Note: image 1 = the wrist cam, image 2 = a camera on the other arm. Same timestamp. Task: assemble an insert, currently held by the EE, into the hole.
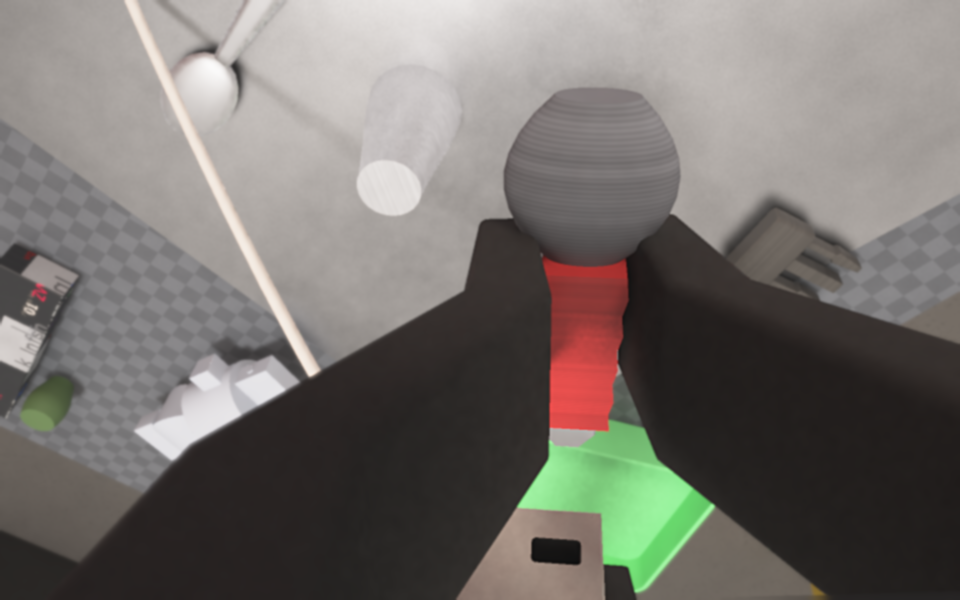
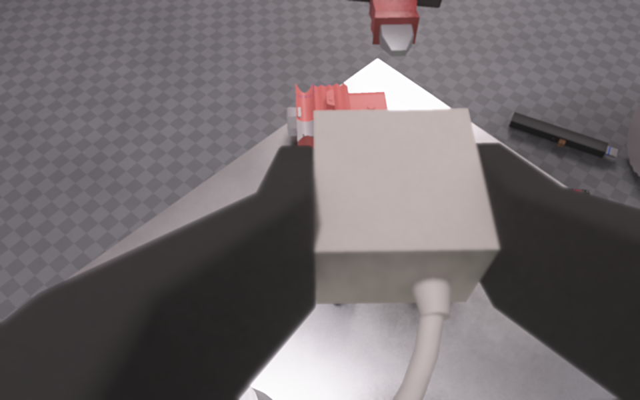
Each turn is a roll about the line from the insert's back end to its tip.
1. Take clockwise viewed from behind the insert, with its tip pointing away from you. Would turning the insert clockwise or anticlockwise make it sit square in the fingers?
Anticlockwise
